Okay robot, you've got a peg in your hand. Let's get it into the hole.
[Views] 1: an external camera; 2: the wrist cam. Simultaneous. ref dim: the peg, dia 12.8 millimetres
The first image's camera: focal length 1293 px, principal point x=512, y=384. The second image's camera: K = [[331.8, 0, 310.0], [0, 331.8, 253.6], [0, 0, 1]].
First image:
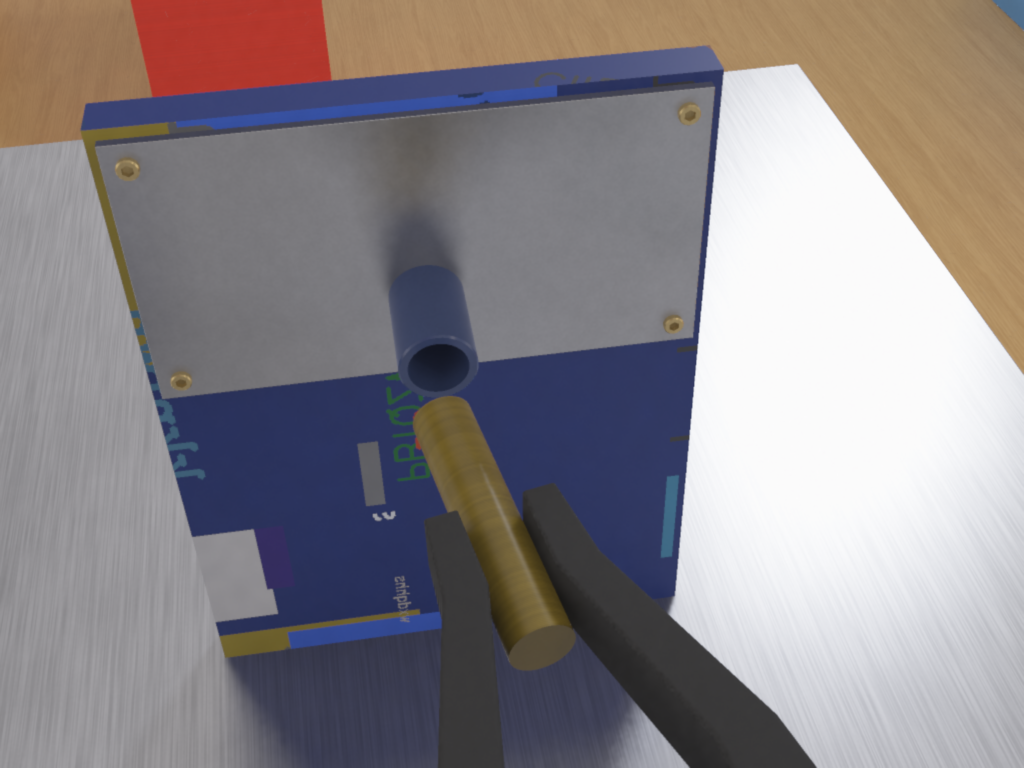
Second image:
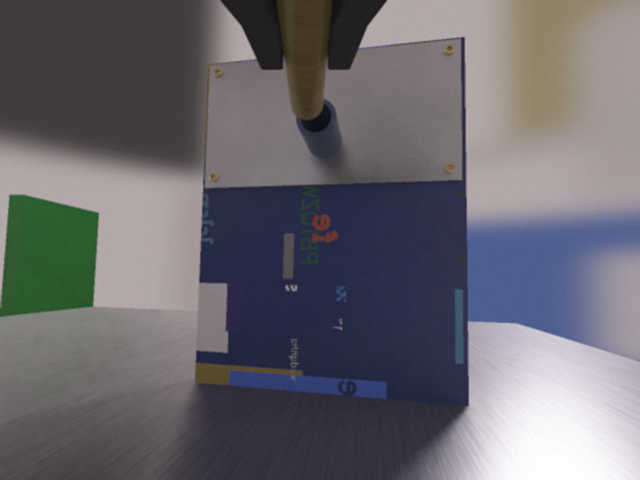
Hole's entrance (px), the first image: x=438, y=368
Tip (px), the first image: x=442, y=418
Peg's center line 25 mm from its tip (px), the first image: x=479, y=504
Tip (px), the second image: x=306, y=103
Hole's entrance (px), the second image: x=315, y=117
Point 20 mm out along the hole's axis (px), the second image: x=306, y=91
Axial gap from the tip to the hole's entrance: 14.6 mm
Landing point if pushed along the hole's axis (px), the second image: x=313, y=120
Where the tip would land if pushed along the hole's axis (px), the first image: x=434, y=374
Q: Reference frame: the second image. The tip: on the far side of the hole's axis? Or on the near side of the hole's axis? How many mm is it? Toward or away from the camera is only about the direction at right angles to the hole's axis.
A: 1.1 mm to the near side
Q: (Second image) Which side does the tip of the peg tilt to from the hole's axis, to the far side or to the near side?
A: Far side
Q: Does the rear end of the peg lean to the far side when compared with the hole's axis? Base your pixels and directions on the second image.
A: No
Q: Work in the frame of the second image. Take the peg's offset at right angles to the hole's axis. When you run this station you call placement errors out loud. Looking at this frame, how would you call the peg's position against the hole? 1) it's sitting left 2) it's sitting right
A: 1
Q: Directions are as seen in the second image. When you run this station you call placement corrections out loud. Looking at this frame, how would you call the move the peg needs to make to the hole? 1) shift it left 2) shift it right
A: 2
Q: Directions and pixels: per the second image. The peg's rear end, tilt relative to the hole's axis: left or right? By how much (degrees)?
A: 9 degrees right
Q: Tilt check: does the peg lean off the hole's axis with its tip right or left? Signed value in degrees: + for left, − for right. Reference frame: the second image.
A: 9
